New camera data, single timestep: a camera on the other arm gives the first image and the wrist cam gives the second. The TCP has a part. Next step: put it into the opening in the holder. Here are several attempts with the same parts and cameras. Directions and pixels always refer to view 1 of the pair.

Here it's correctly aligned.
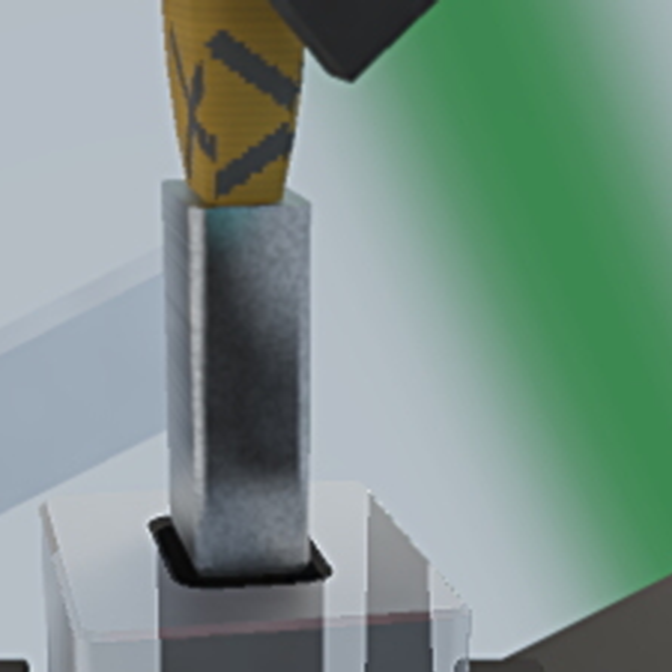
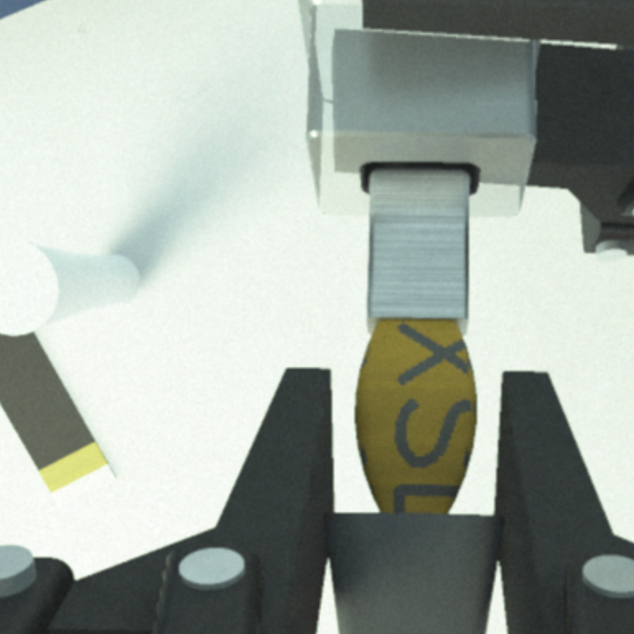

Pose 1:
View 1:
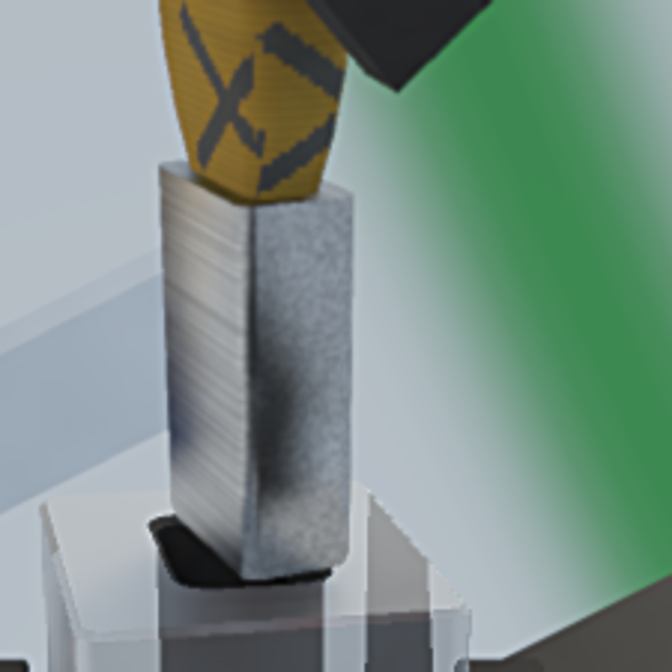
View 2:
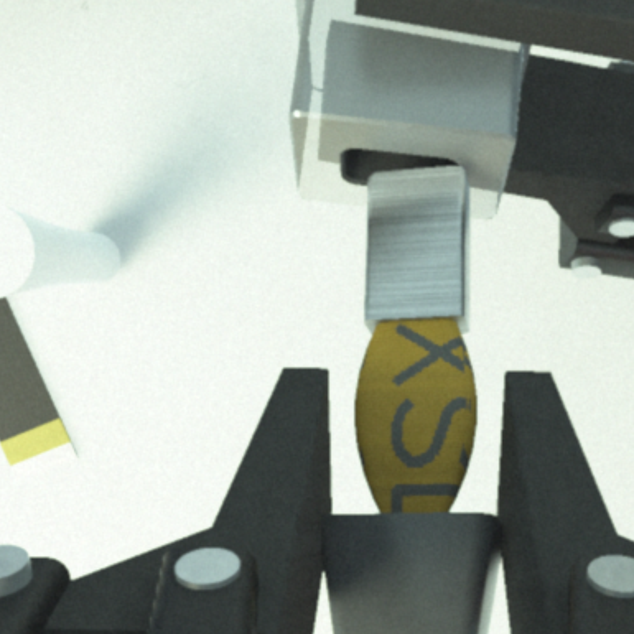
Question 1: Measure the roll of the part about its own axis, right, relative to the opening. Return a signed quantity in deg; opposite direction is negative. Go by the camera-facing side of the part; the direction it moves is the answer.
12.6
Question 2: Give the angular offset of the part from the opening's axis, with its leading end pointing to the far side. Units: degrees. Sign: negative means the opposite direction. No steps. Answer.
4.8
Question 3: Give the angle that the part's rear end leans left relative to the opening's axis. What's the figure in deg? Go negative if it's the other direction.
0.4
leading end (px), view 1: x=257, y=536
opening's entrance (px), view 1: x=236, y=546
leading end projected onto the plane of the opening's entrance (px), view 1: x=257, y=559

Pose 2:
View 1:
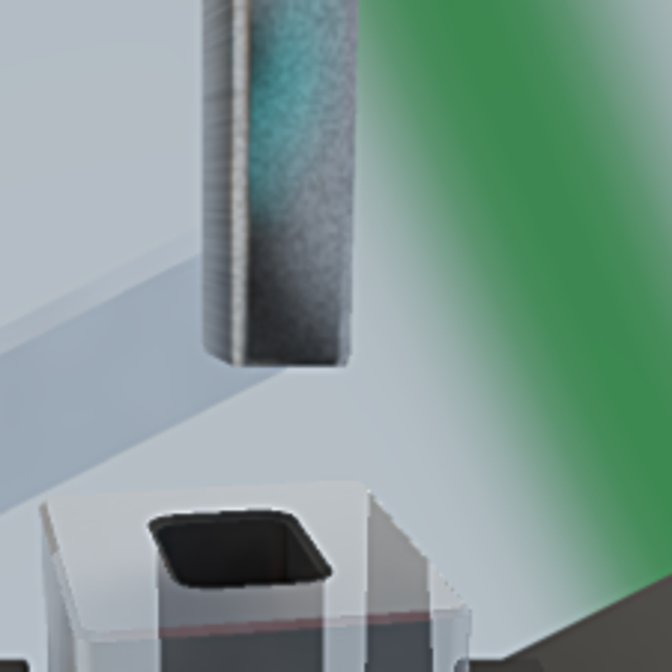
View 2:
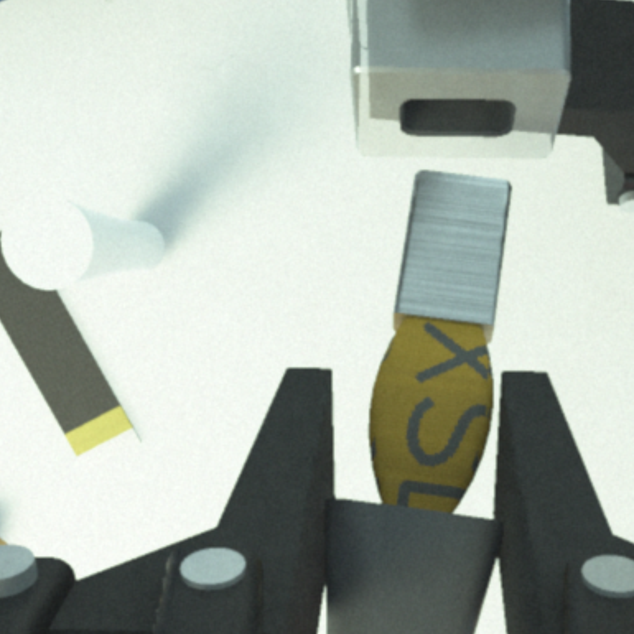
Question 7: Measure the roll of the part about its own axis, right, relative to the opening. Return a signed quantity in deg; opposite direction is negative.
0.0
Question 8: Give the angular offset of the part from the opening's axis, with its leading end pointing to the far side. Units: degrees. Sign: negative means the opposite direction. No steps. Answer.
-7.2
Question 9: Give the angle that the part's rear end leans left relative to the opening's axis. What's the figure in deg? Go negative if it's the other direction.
-0.8
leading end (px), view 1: x=272, y=358
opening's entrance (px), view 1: x=236, y=546
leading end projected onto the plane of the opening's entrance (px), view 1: x=273, y=548
